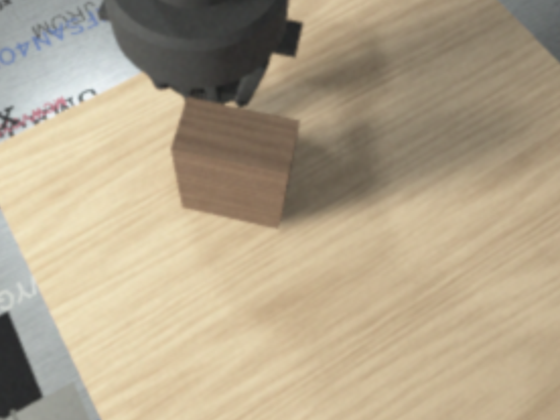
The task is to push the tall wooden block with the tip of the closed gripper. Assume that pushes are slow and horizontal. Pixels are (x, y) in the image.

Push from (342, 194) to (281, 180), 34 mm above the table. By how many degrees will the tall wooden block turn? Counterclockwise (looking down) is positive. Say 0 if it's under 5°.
0
